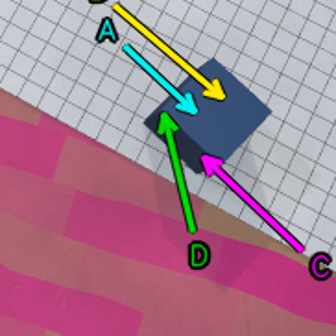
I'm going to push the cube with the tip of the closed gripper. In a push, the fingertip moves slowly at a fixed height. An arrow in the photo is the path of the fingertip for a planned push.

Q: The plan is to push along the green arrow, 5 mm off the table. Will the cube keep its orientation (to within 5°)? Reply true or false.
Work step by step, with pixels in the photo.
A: The push goes from (192, 230) to (164, 115).
In the photo, it goes mostly up.
The center of mass is at (204, 117). Projected to the push's height, it's at (196, 121).
The push's line passes left of the center of mass.
Pushing up, left of the center of mass, turns it clockwise.
Answer: false
